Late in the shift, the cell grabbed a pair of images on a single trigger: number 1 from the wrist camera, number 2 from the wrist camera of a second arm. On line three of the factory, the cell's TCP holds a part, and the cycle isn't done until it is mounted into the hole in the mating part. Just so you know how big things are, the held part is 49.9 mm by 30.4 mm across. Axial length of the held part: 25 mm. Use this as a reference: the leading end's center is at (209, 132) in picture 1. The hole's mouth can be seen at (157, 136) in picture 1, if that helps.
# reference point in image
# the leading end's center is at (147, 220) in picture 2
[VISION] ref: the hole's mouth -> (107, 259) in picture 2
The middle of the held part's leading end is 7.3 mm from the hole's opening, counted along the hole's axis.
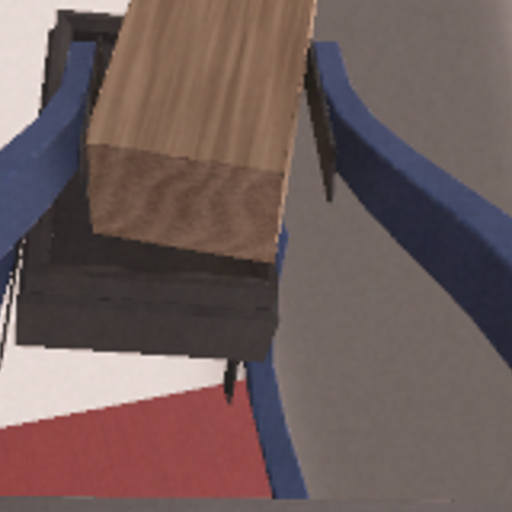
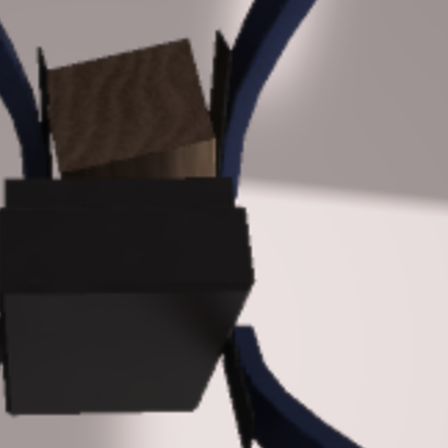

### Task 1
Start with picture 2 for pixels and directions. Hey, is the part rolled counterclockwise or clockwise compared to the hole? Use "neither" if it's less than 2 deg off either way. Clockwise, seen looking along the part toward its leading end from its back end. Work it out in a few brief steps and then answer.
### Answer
Across its leading end, its midline runs from (78, 235) to (216, 205)
Matched to the hole, that would run from (77, 228) to (215, 212)
So it's rolled about 11° clockwise
Final answer: Clockwise
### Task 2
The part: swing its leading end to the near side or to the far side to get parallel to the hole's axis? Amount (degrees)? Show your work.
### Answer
Leading end at (147, 220)
20 mm back along its center line: (130, 143)
If it were straight, that would be at (141, 142)
The difference has a component of 0.8 px to the near side
At about 2.66 px/mm, that's 0.8 / 2.66 = 0.3 mm
Its back end leans asin(0.3 / 20) = 1° that way, so its leading end points to the far side
Final answer: Near side, 1 deg
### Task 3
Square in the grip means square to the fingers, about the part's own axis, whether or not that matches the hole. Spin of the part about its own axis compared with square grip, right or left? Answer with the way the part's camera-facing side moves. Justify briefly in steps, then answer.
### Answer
Across its leading end, its midline runs from (78, 235) to (216, 205)
Square in the fingers, that would run from (77, 228) to (215, 212)
So it's rolled about 11° left
Final answer: Left
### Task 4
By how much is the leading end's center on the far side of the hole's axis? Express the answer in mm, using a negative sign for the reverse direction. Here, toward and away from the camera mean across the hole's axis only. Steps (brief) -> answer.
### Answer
Picture 2: leading end at (147, 220), hole at (107, 259)
Picture 1: leading end at (209, 132), hole at (157, 136)
Let g be the gap along the axis, d the offset away from picture 2's camera, and s the offset to the right in picture 2
s ≈ 9.1 mm
In picture 2 it looks 7.9 mm out along the axis: 0.88 g - 0.48 d + 0.01 s = 7.9
In picture 1 it looks 2.4 mm out along the axis: 0.63 g + 0.78 d - 0.01 s = 2.4
Solving: g = 7.4 mm, d = -2.8 mm
Final answer: -2.8
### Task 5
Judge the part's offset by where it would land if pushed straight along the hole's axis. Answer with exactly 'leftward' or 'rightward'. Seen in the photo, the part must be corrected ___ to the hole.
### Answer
leftward
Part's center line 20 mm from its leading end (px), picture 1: (211, 57)
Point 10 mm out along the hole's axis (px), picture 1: (163, 102)
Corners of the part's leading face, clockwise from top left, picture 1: (156, 22), (310, 44), (274, 264), (92, 233)
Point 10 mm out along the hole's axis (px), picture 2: (105, 219)
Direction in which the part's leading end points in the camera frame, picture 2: [0.17, 0.91, -0.39]
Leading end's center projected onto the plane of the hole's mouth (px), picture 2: (149, 250)
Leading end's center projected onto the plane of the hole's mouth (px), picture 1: (204, 157)
